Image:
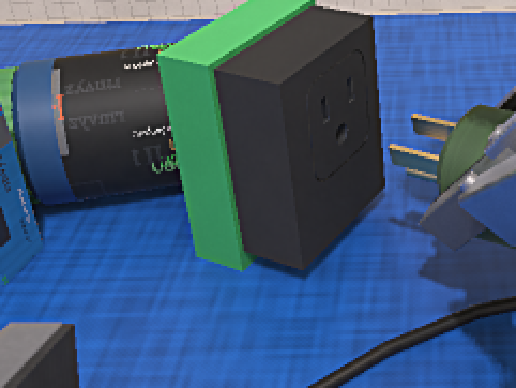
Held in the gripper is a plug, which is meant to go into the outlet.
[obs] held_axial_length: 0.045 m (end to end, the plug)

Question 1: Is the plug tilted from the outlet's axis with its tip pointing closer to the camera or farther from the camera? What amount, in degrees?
Farther, 1 degree
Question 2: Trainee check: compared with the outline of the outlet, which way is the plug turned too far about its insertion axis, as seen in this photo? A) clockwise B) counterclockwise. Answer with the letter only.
B
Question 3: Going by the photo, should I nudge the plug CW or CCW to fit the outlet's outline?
Nudge it 14° CW.
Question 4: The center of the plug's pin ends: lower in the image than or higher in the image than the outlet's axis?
Lower
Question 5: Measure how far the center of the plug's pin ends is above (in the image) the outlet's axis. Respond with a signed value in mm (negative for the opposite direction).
-5
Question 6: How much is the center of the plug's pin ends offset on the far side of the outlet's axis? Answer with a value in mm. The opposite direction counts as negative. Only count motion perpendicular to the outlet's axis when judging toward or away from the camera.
8
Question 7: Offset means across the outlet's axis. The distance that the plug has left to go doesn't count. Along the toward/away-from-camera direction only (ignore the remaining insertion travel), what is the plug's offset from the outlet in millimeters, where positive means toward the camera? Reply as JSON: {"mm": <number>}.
{"mm": -8}
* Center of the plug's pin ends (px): [405, 151]
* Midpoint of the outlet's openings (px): [339, 115]
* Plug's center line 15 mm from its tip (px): [453, 164]
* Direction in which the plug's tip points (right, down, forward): [-0.88, -0.21, 0.42]
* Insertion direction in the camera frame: [-0.89, -0.20, 0.40]
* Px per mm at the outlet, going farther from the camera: 1.8
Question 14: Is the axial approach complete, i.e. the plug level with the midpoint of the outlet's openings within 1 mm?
No
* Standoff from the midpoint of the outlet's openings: 18 mm
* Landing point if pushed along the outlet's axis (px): [349, 138]
